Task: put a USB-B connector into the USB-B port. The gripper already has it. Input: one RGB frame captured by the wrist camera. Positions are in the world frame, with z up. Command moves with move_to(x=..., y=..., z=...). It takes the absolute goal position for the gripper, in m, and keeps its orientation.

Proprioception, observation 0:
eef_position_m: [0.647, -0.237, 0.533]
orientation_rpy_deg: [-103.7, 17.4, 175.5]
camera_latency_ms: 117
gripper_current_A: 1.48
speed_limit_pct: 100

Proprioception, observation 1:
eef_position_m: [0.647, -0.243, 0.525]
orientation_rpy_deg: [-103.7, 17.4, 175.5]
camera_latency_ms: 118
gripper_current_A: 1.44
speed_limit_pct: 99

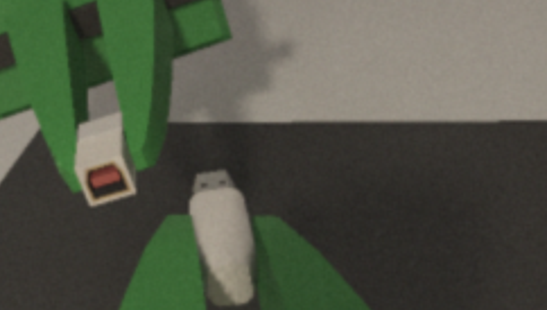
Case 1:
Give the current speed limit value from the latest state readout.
99%
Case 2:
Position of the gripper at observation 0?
[0.647, -0.237, 0.533]
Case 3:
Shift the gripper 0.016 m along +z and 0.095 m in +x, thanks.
move_to(x=0.742, y=-0.243, z=0.541)
